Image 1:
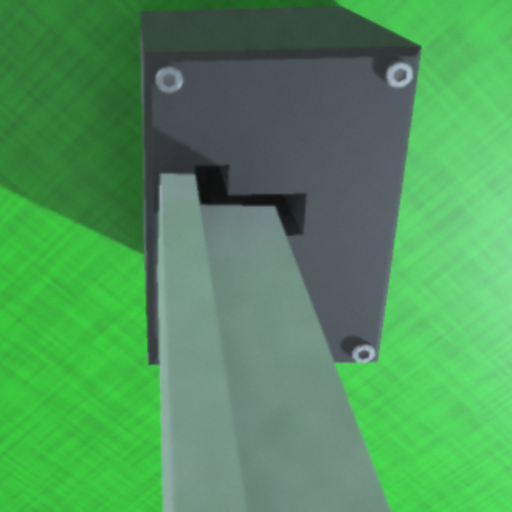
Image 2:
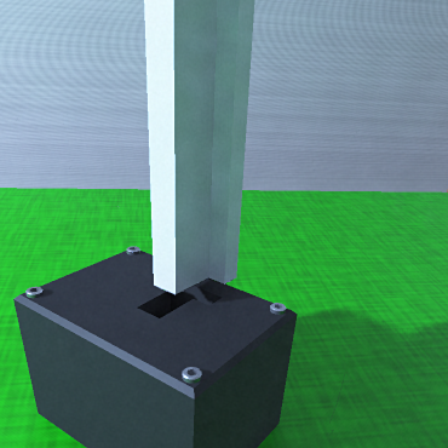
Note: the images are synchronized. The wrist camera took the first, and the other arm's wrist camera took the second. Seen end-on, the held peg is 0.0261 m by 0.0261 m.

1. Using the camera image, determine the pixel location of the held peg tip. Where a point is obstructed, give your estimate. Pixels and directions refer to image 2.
(188, 280)
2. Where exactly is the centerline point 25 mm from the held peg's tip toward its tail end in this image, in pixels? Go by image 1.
(227, 287)
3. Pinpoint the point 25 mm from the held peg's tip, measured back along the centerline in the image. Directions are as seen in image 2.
(189, 216)
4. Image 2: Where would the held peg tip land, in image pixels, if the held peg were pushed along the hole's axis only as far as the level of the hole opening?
(188, 290)
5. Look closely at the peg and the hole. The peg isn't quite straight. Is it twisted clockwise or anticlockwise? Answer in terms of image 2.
clockwise
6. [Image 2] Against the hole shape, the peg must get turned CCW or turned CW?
CCW
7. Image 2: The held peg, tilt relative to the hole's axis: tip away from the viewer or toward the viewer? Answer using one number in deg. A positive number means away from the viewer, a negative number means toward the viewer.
-2
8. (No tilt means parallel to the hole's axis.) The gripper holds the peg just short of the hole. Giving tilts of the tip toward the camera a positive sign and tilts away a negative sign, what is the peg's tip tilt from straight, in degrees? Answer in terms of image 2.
+2°
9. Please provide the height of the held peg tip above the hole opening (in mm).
4.3
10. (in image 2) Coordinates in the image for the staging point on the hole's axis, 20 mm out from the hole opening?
(172, 249)
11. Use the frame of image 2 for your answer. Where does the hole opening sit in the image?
(172, 298)
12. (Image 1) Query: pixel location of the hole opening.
(249, 215)
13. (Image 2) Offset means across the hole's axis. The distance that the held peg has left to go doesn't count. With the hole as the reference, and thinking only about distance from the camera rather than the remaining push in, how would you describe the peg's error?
Further from the camera than the target
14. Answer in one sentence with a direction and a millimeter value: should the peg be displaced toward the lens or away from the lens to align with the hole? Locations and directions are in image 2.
It should be displaced 6.5 mm toward the lens.
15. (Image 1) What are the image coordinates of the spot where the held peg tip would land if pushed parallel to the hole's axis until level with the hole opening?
(212, 215)
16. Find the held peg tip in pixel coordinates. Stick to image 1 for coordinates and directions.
(215, 223)
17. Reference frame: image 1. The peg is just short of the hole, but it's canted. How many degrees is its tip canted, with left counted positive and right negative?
-2°
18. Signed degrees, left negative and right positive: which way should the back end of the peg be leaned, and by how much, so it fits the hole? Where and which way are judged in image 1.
+2°
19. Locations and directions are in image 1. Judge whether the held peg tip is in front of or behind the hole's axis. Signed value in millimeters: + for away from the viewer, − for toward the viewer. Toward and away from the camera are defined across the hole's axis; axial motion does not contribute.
-2.9
